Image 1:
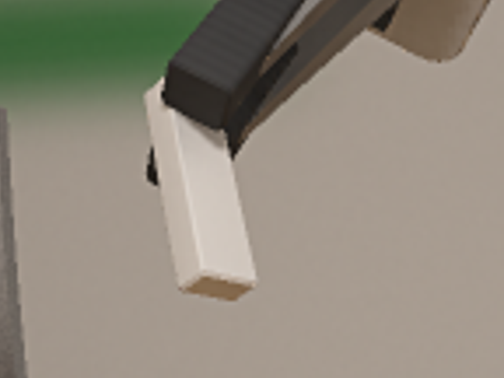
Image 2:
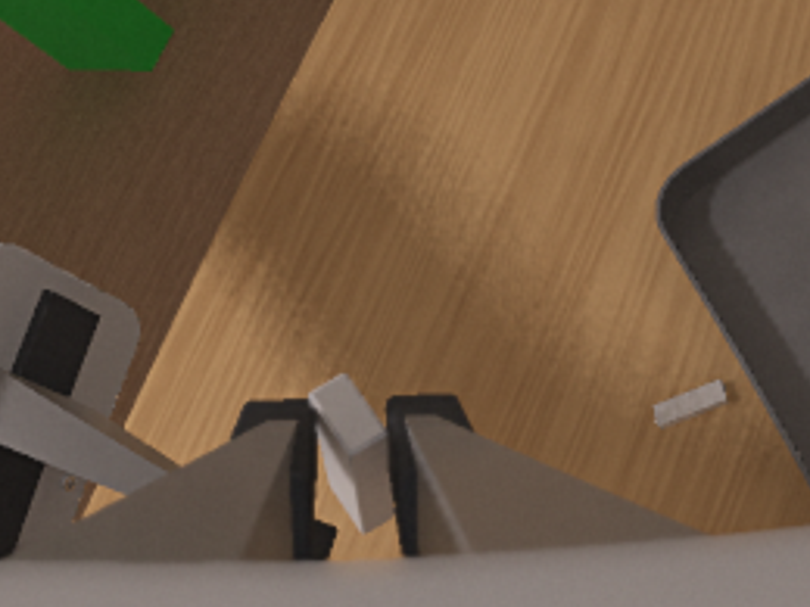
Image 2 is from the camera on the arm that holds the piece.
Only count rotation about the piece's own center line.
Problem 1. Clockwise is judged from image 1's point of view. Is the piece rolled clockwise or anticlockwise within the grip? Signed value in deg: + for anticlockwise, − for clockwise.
-30
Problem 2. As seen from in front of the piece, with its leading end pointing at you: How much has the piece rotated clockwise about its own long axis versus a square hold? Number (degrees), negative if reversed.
30
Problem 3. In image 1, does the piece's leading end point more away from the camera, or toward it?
Toward
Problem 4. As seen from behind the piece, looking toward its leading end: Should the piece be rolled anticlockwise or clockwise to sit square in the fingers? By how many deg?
30° clockwise
